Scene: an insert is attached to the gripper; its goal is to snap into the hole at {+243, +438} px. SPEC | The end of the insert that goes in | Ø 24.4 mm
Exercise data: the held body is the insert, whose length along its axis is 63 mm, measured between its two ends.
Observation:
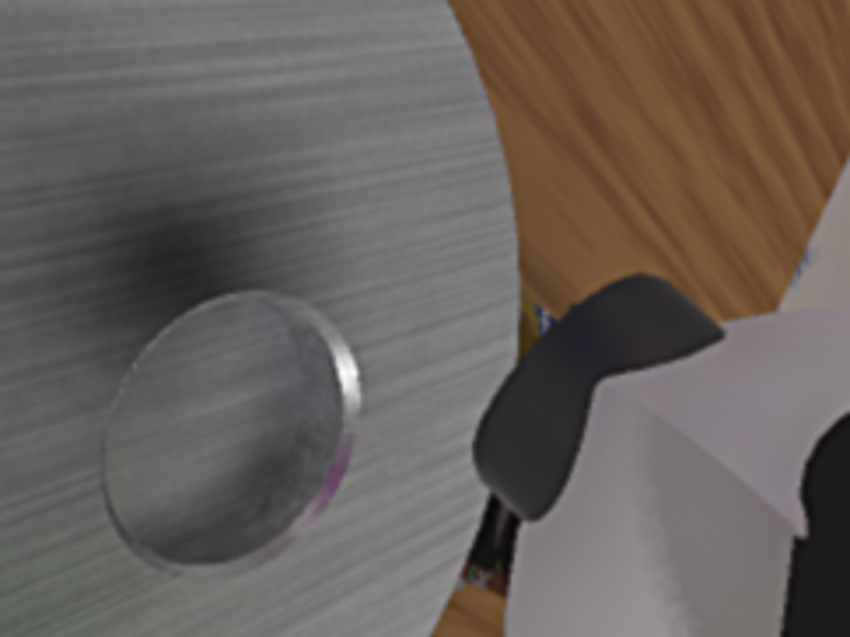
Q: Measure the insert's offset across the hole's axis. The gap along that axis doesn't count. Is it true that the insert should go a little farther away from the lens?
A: No
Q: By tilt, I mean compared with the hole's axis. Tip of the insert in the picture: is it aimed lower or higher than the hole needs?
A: higher
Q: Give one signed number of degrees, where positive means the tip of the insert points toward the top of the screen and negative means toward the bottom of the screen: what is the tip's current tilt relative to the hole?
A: 21
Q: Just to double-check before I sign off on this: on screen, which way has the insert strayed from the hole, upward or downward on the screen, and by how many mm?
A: Upward, 15.4 mm
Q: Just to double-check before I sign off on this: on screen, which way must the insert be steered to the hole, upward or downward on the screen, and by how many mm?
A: Downward, 15.4 mm
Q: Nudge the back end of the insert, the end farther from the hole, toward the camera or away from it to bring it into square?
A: Toward the camera
